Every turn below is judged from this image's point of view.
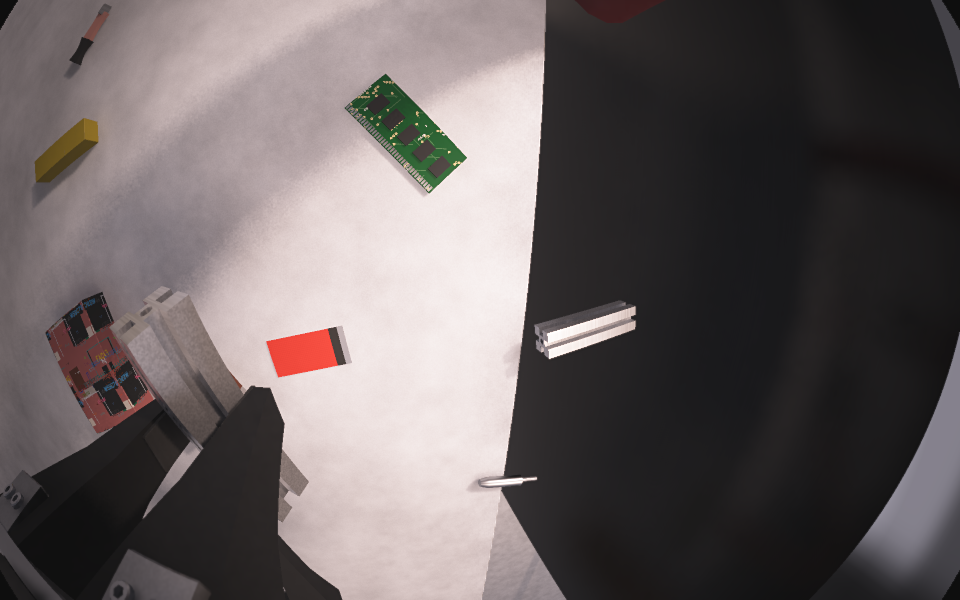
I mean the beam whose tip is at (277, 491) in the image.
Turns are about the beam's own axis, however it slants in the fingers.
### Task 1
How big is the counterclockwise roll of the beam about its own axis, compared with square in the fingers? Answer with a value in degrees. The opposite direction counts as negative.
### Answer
-22.1
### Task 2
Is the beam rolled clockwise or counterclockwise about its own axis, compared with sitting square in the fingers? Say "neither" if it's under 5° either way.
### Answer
Clockwise
